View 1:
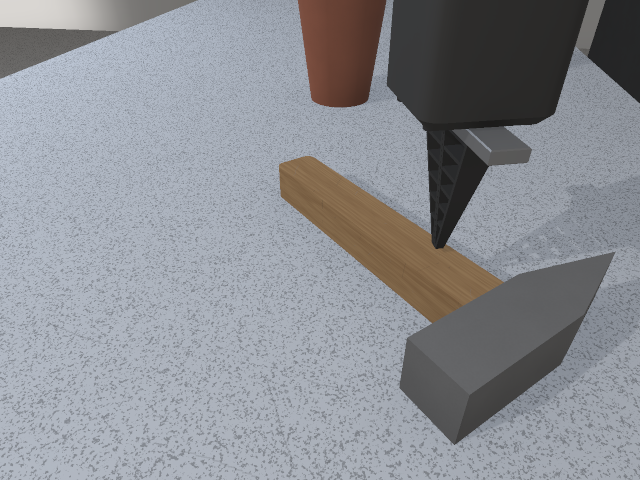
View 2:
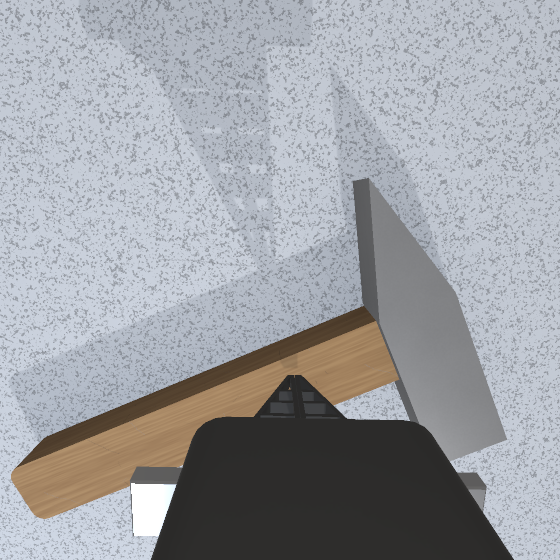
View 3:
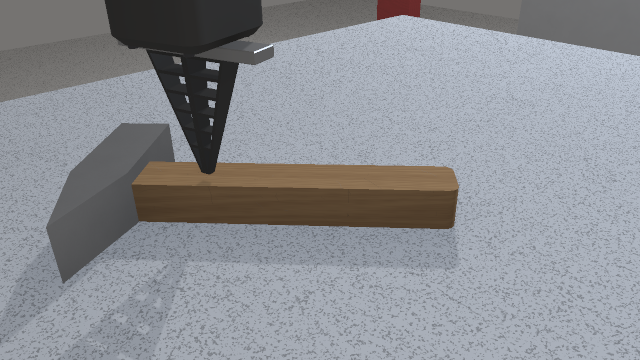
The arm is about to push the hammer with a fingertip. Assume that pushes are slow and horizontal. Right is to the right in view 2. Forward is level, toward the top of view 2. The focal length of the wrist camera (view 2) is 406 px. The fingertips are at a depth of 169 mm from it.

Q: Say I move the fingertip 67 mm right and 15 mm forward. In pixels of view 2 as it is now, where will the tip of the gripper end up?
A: (456, 345)

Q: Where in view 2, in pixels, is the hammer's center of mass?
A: (400, 345)

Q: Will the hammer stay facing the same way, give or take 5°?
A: Yes

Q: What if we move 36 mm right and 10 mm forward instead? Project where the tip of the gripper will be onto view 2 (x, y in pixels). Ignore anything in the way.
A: (382, 356)
